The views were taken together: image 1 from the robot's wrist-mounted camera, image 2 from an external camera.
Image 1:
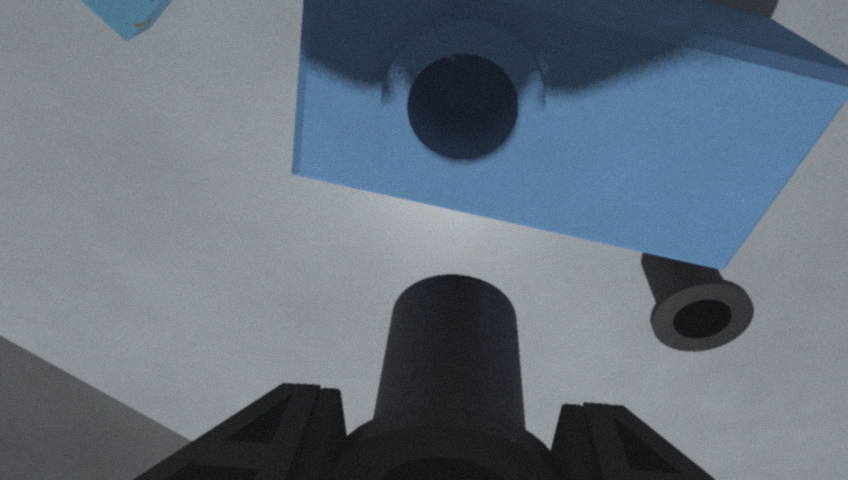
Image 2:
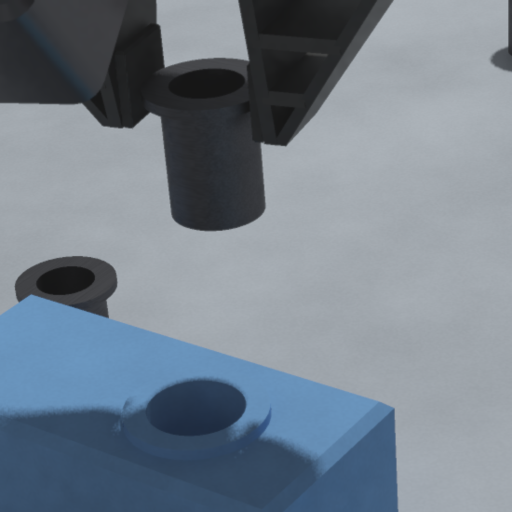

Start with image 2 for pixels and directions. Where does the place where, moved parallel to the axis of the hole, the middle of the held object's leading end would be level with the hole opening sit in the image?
(232, 359)
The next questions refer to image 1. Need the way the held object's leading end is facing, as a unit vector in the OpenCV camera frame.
[0.08, -0.59, 0.80]
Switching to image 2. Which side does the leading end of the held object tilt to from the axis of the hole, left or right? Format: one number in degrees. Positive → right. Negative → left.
0.0
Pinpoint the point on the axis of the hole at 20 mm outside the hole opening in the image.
(185, 313)
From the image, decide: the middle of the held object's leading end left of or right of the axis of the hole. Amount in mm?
Right, 7.7 mm
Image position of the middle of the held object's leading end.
(218, 209)
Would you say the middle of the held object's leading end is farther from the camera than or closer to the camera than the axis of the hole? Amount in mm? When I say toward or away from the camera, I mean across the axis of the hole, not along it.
Farther, 15.5 mm
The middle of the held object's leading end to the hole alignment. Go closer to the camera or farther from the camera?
Closer
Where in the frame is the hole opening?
(196, 407)
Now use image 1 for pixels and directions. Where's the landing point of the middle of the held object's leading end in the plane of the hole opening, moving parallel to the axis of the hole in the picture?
(459, 198)
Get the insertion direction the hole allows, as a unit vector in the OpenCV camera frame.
[0.08, -0.59, 0.80]
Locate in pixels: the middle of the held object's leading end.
(453, 321)
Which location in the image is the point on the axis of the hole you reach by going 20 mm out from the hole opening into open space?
(458, 168)
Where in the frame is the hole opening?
(462, 109)
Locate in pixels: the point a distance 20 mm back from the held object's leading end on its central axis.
(447, 454)
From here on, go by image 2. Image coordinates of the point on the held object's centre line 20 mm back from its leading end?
(208, 106)
